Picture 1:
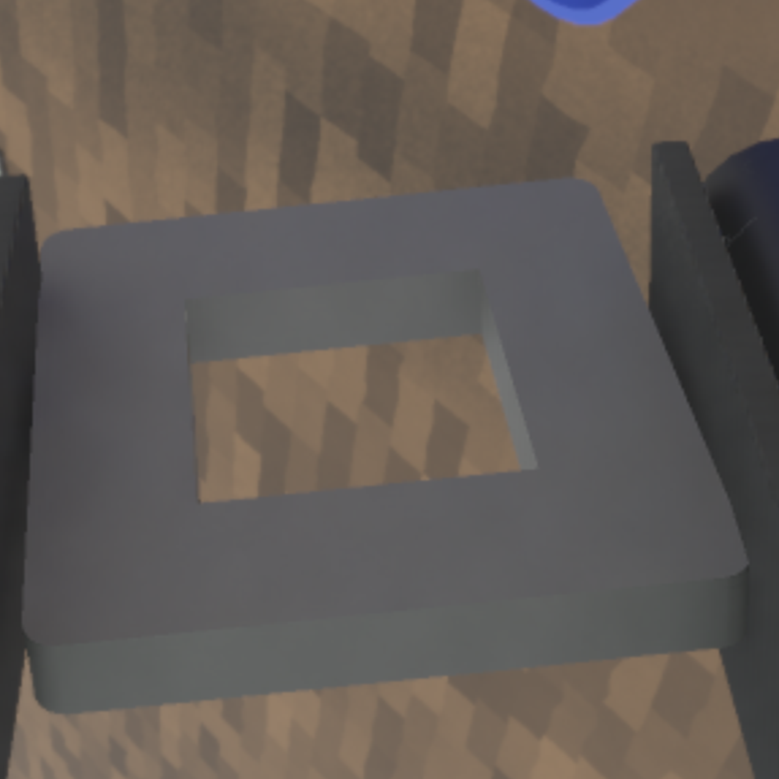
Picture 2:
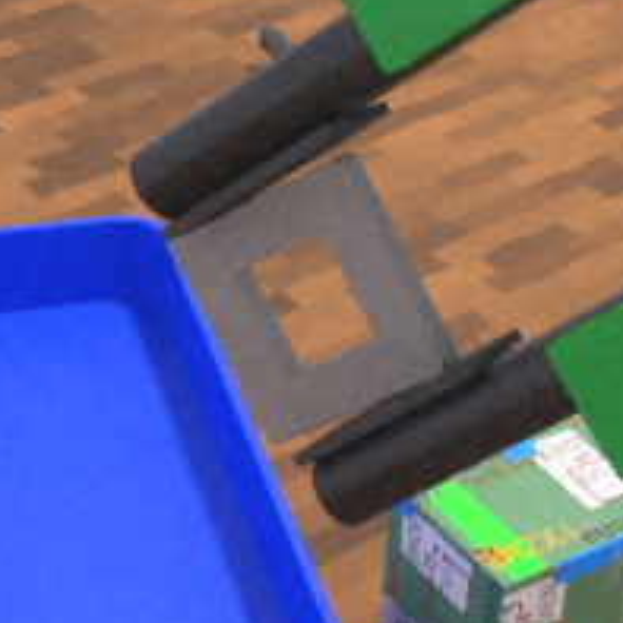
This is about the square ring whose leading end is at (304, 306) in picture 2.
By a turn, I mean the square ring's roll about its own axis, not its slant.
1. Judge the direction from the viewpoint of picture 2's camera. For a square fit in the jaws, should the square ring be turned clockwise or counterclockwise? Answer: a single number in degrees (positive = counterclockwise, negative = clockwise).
4
